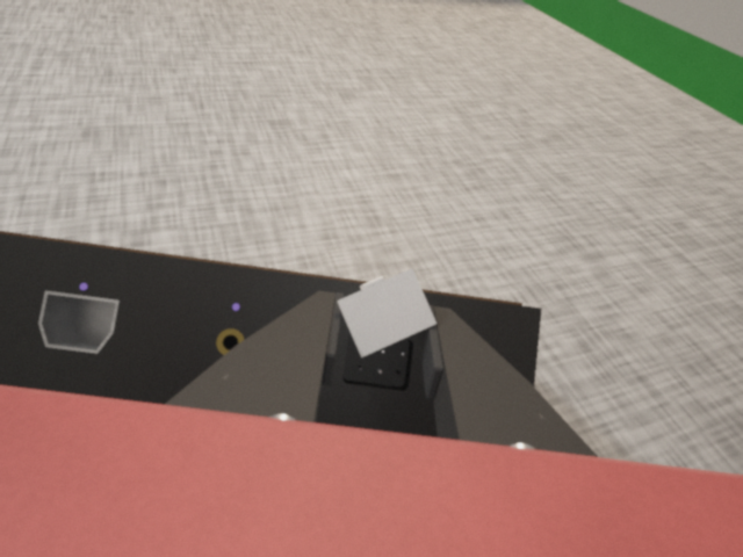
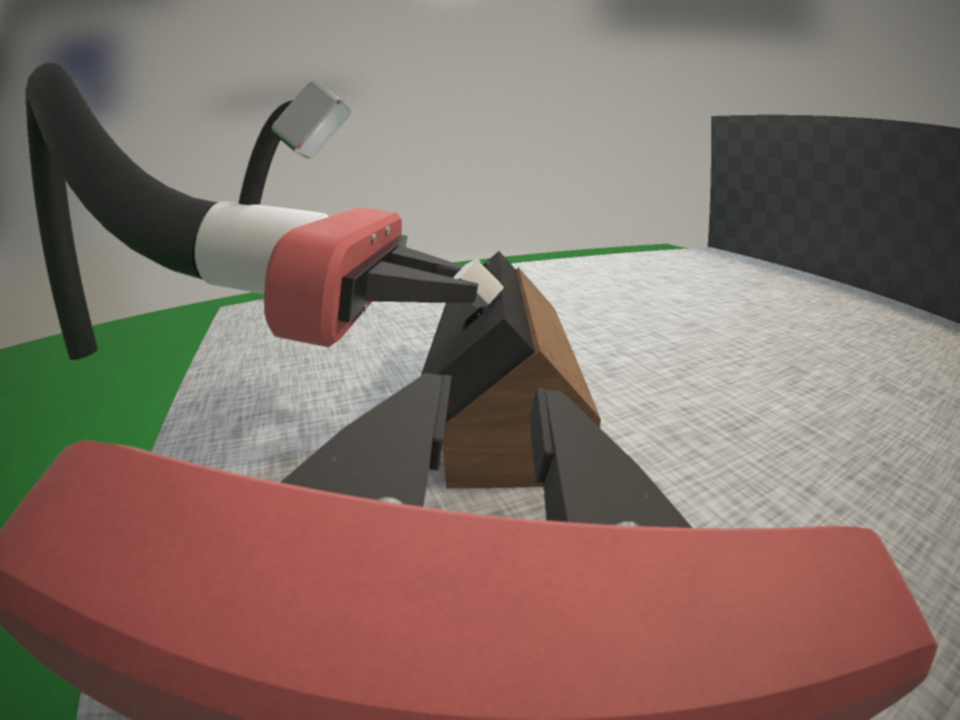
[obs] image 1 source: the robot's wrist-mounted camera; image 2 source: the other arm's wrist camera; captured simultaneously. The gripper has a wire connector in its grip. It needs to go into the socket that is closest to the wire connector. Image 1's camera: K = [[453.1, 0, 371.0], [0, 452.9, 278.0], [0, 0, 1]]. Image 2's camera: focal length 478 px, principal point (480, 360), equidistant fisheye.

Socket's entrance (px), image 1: (378, 361)
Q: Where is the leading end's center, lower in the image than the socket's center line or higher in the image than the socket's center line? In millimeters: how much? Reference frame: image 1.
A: Higher, 15 mm
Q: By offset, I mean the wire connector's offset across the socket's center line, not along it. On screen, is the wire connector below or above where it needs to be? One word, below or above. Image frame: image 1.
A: above
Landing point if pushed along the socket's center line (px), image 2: (492, 300)
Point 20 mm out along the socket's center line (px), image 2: (448, 292)
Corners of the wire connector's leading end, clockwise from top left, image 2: (491, 290), (504, 286), (488, 305), (475, 308)
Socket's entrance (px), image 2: (472, 318)
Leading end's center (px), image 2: (489, 297)
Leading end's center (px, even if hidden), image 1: (378, 311)
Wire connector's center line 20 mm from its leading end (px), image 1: (386, 312)
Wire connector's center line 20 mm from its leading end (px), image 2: (464, 273)
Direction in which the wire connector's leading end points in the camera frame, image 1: [-0.09, 0.06, 0.99]
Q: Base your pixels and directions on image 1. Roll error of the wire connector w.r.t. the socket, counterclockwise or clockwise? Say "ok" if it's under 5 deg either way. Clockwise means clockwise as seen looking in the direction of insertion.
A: Counterclockwise
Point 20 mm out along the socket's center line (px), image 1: (385, 368)
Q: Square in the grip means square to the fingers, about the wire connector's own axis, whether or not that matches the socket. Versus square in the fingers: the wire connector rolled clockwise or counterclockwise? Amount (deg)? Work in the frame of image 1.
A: Counterclockwise, 31 deg
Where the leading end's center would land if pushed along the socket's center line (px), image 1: (377, 311)
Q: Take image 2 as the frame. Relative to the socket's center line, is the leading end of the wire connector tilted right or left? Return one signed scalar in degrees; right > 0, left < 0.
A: +2
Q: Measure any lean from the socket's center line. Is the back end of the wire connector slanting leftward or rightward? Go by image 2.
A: It slants leftward.
